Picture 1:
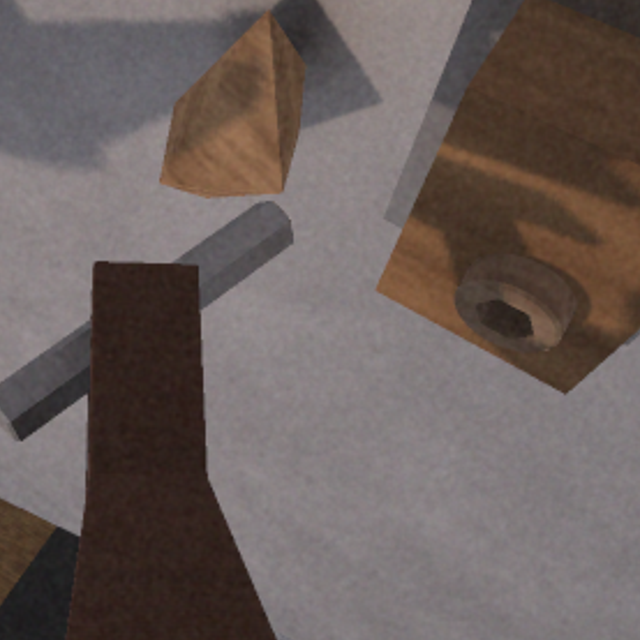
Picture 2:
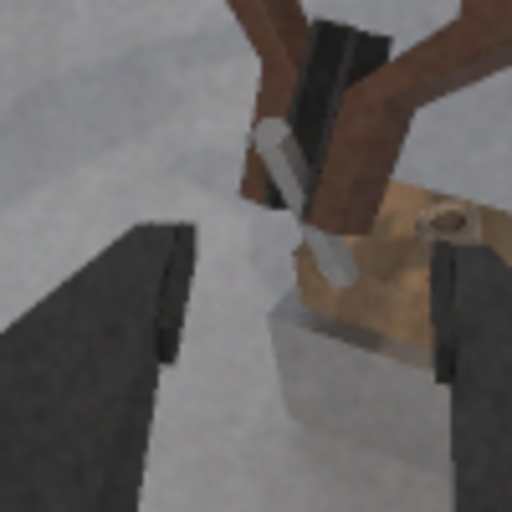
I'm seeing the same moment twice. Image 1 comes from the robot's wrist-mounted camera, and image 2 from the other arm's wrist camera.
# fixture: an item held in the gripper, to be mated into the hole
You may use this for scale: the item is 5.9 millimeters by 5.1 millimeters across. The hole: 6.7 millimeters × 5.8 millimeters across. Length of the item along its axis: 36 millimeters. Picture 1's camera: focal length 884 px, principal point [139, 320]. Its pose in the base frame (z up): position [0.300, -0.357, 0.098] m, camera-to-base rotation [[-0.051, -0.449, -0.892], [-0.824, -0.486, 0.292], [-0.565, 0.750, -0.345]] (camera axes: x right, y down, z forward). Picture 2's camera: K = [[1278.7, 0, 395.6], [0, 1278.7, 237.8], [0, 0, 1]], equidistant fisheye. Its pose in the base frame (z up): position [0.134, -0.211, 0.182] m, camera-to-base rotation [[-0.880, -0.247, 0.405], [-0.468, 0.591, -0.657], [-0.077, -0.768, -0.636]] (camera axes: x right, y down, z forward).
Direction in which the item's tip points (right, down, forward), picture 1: [0.78, -0.56, 0.30]
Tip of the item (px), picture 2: [343, 275]
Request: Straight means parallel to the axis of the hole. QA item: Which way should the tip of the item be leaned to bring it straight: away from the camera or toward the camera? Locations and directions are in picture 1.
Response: The tip should be leaned 1.7° toward the camera.
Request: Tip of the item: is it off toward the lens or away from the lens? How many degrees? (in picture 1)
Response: Away from the lens, 1.7°
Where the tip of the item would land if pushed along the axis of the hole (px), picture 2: [347, 302]
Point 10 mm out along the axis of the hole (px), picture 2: [445, 175]
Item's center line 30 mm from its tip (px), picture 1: [47, 385]
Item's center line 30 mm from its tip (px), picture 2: [282, 155]
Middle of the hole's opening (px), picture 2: [448, 221]
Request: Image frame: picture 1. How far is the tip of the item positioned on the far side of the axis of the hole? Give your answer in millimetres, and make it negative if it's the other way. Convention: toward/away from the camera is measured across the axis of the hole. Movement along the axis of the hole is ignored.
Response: -3.5
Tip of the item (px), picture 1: [277, 220]
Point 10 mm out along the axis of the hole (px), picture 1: [462, 393]
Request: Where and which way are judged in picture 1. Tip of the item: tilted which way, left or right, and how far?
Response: 16.7° to the right
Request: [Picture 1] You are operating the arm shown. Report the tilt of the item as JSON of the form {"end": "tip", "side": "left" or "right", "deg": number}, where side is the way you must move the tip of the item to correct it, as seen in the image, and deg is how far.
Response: {"end": "tip", "side": "left", "deg": 16.7}
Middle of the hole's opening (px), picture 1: [504, 319]
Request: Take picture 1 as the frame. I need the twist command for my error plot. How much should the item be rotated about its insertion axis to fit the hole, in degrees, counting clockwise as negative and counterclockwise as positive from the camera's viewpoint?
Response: 6.7°
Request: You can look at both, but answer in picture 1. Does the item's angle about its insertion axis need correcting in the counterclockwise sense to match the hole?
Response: Yes.
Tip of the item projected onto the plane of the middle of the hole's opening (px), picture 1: [304, 183]
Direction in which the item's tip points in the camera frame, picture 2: [0.26, 0.58, 0.77]
